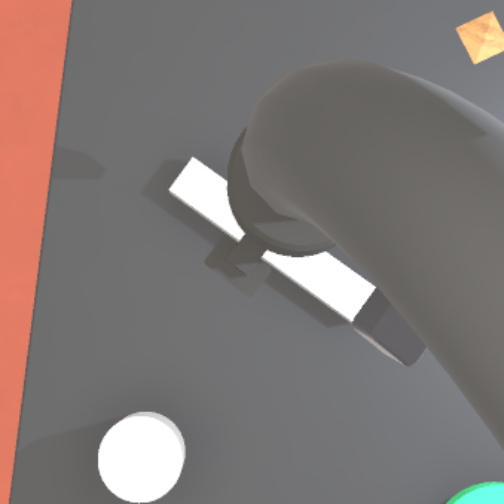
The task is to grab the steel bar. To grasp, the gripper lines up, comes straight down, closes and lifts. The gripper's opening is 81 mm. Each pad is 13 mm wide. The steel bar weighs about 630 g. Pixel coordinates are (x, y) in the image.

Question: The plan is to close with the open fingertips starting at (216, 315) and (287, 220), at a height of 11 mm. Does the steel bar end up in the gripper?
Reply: Yes.
